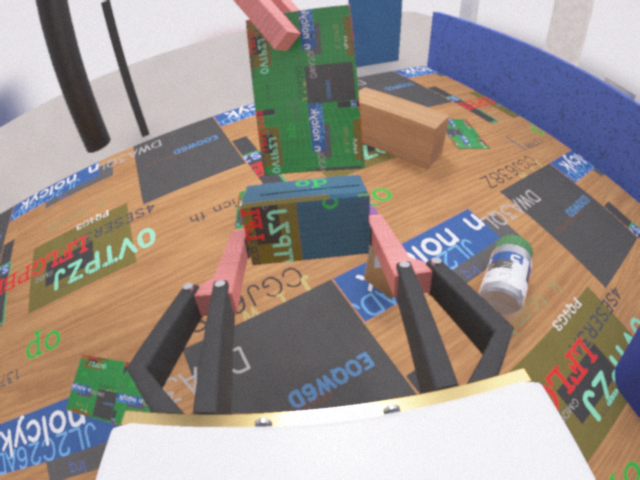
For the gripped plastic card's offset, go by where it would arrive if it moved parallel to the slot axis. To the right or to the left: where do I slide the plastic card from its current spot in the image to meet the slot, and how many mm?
To the left, 3 mm
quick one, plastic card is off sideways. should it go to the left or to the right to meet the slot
to the left
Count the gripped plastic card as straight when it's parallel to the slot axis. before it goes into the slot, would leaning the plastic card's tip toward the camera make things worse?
yes
